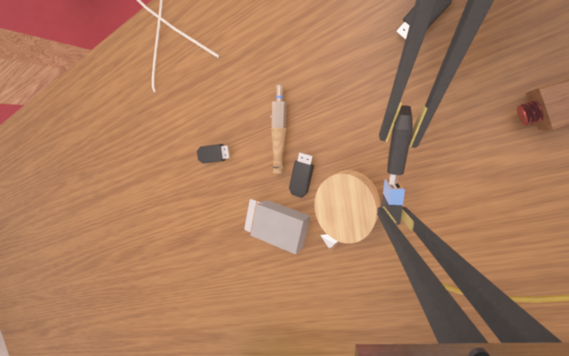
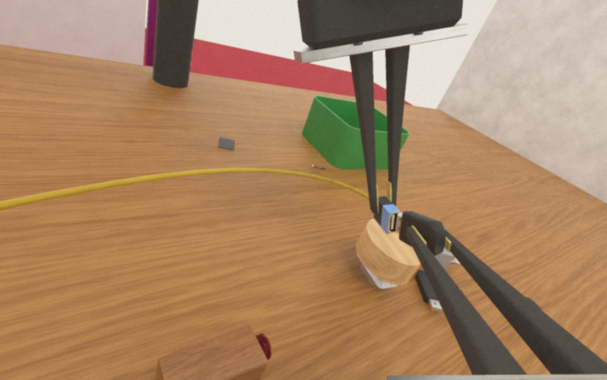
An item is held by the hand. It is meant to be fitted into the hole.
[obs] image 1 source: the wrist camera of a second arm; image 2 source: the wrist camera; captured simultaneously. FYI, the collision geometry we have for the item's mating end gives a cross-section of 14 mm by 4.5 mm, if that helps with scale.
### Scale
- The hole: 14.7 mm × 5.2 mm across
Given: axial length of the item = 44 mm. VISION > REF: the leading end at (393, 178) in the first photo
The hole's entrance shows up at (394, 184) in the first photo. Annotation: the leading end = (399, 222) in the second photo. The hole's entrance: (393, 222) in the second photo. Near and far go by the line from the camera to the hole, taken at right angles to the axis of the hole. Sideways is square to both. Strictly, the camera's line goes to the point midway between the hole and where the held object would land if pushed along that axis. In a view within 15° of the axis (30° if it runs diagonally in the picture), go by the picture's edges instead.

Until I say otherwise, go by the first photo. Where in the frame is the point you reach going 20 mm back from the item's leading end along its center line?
(398, 149)
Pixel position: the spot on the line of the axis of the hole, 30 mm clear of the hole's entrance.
(399, 136)
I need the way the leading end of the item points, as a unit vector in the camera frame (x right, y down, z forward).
[0.08, 0.80, 0.60]
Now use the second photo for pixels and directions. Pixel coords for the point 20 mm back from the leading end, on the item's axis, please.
(415, 230)
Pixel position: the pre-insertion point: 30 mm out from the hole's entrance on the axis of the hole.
(415, 248)
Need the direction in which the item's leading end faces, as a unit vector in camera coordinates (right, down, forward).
[-0.21, -0.13, 0.97]
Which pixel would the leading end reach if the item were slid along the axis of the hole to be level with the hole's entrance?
(395, 218)
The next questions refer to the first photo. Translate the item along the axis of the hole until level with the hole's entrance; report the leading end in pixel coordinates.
(392, 185)
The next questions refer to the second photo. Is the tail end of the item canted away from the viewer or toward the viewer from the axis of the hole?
toward
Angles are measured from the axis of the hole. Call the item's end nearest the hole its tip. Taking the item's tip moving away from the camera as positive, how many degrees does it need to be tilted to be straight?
-12°
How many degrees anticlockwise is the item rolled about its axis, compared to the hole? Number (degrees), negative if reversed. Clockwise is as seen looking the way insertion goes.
-12
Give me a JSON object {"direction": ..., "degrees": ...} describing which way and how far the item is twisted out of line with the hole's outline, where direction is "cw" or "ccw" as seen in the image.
{"direction": "cw", "degrees": 12}
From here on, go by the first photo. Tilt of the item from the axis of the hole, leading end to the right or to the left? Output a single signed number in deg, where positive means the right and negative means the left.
-3
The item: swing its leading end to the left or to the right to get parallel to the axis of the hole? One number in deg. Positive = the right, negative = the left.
3
